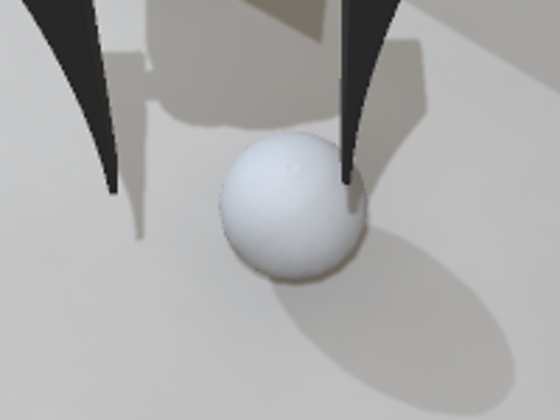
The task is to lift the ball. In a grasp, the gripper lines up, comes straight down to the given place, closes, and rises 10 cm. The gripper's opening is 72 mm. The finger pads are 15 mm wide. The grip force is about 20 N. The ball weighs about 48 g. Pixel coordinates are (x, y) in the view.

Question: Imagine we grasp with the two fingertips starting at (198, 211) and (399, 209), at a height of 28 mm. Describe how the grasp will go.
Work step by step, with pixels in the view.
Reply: Way in: clear.
The fingers overlap it by 26 mm from their tips.
Width at the pads: 53 mm
Once gripped, the pads press on it about 5° from head-on.
Weight: about 48 g
Center of mass: (293, 205), 3 mm horizontally from the middle of where it's gripped
The pads can hold that.
Answer: It's held firmly, and lifts cleanly.
